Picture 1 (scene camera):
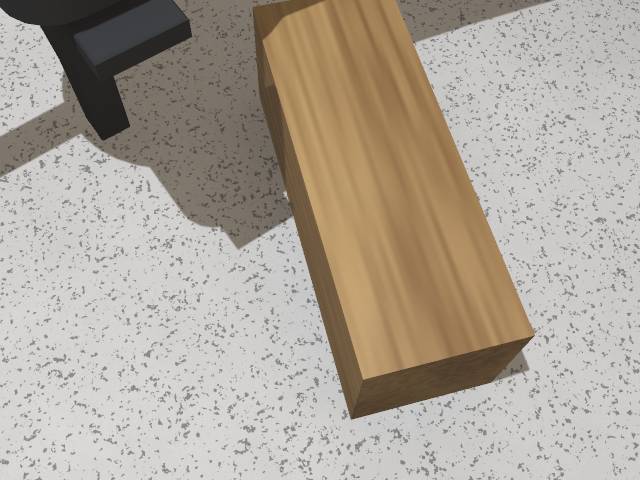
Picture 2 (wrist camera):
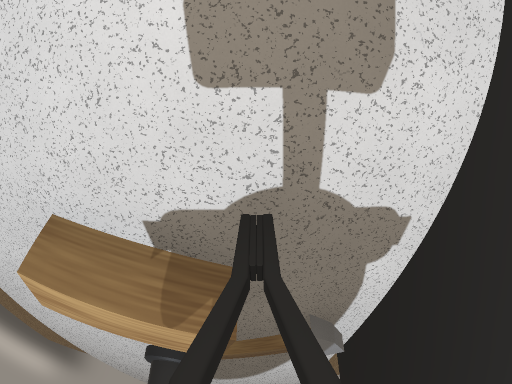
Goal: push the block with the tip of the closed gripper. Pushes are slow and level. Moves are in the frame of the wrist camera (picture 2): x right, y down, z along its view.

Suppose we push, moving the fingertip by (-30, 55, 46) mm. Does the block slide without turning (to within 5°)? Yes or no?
No

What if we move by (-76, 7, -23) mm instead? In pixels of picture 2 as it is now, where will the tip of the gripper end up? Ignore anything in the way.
(75, 240)

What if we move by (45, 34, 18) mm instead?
(339, 279)
